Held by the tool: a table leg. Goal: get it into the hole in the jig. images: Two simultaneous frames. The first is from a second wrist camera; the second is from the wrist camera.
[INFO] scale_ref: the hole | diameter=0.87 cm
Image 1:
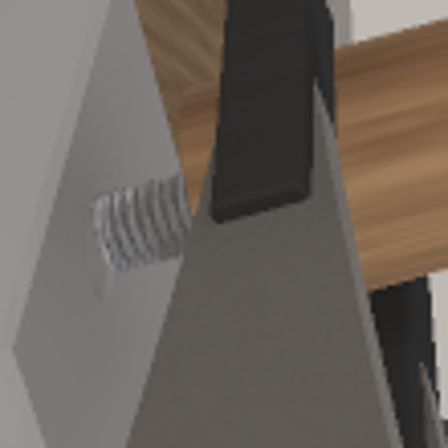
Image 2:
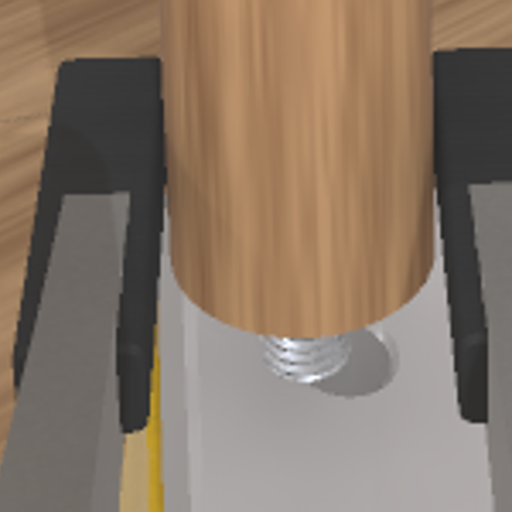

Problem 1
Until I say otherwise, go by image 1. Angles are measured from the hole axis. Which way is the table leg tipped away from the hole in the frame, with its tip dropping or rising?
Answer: dropping
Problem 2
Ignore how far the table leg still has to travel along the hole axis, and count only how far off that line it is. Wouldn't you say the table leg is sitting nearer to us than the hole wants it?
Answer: Yes
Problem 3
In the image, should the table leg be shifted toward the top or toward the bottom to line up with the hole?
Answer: Toward the bottom
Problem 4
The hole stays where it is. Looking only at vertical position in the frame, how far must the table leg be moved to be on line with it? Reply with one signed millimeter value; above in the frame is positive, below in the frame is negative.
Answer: -2 mm
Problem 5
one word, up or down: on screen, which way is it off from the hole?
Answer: up
